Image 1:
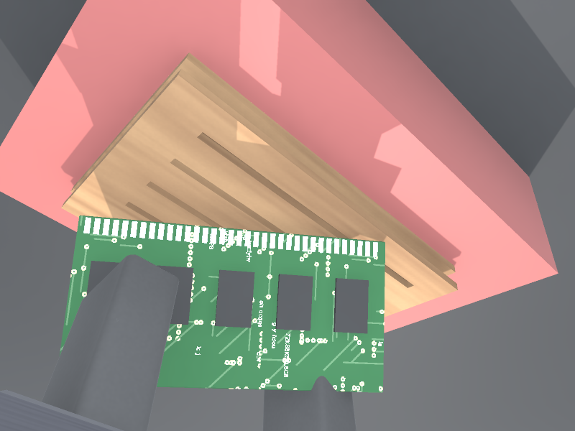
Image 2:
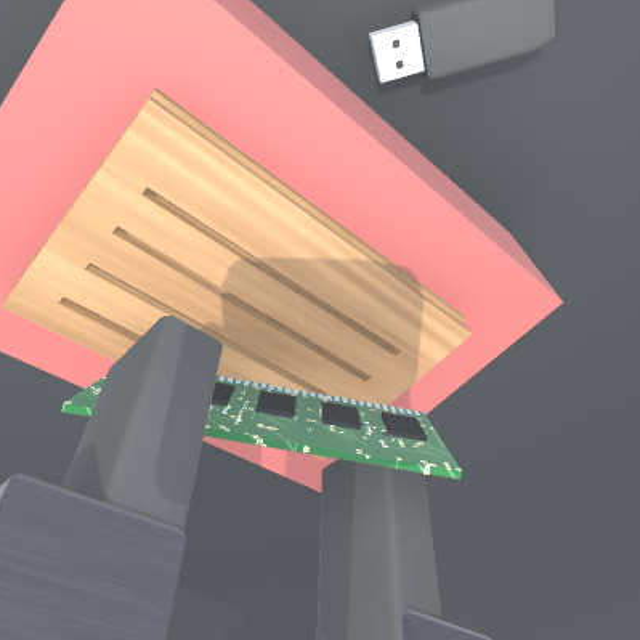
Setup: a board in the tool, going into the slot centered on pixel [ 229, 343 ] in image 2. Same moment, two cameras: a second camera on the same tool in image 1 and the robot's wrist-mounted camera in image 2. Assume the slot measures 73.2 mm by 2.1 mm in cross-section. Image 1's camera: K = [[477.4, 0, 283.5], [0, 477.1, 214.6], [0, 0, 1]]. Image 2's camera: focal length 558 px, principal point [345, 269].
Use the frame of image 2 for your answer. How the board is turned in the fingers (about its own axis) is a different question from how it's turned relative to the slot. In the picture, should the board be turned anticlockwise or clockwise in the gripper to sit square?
clockwise
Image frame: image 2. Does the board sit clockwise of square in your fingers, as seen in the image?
No
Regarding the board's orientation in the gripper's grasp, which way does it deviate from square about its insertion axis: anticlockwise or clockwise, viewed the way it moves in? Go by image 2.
Anticlockwise
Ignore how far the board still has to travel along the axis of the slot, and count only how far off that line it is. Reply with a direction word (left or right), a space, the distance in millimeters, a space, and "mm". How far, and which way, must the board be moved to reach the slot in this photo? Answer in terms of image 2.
left 11.9 mm
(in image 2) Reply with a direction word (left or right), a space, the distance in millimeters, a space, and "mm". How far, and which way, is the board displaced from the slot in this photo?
right 11.9 mm
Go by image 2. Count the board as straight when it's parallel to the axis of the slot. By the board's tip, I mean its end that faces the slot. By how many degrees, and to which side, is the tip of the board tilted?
5.6° to the right
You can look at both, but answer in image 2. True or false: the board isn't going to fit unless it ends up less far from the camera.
True
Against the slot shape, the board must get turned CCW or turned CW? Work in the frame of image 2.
CW
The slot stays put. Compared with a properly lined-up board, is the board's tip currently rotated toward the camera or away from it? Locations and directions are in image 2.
The tip is rotated 29.6° away from the camera.
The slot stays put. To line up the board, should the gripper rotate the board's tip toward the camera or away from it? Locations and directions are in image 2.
Rotate the tip 29.6° toward the camera.
